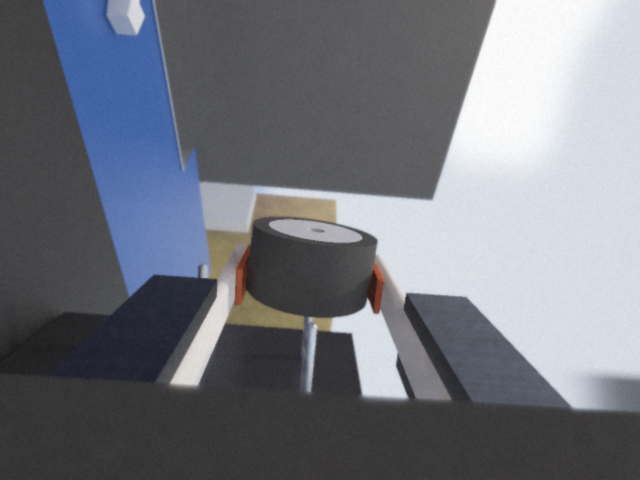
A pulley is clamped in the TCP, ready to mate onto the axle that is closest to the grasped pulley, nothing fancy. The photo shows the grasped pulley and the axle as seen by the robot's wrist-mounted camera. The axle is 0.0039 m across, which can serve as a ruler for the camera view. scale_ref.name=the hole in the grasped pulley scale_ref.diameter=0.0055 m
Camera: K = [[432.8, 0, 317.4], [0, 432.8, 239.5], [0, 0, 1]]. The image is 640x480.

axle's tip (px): (311, 323)
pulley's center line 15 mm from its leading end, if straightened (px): (310, 247)
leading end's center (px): (306, 293)
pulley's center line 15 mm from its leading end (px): (313, 246)
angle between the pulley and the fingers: 91°
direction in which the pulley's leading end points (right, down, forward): [-0.15, 0.97, 0.21]
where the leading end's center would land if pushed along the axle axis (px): (303, 331)

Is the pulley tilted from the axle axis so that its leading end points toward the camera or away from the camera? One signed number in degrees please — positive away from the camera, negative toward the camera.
-4

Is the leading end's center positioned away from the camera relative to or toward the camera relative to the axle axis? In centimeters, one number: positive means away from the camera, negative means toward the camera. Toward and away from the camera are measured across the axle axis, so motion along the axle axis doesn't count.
-0.6
